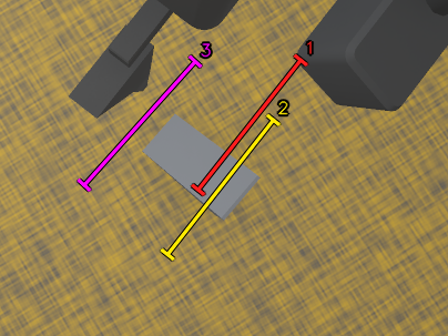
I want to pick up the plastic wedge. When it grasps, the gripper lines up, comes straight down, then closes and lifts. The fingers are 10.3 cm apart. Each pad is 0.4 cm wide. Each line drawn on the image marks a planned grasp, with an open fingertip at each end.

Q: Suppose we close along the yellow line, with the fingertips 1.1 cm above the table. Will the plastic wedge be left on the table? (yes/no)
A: no
